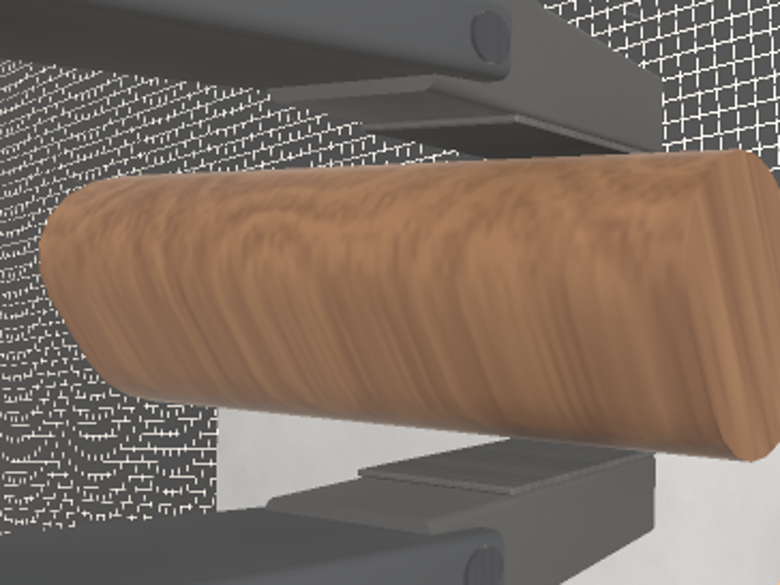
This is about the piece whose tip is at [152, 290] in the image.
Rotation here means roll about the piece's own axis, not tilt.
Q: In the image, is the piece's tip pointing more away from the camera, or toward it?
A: away
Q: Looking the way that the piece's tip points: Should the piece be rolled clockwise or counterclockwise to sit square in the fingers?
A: clockwise
